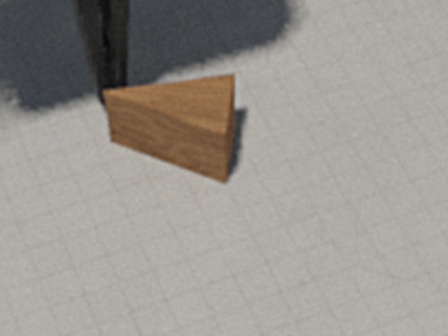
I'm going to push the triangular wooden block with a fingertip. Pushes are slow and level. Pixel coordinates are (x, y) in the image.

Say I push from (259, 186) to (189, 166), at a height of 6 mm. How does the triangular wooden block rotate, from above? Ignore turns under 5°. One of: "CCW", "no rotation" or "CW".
CW
